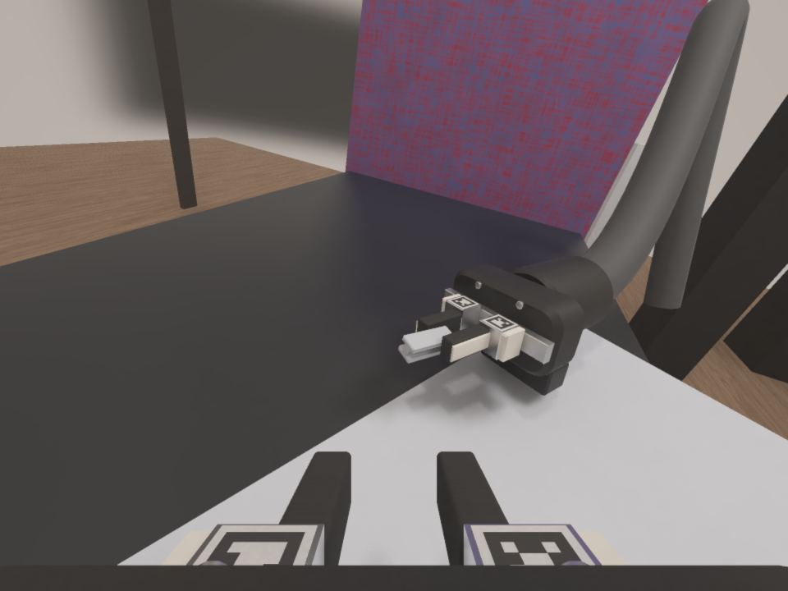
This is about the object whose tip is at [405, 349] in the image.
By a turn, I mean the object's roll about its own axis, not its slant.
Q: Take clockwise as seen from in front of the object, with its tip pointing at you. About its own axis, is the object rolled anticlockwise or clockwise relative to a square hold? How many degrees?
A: Clockwise, 17.1°
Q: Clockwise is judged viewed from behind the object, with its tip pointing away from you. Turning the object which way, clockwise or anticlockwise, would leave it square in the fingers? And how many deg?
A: Clockwise, 17.1°
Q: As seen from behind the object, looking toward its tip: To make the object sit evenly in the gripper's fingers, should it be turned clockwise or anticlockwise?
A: Clockwise
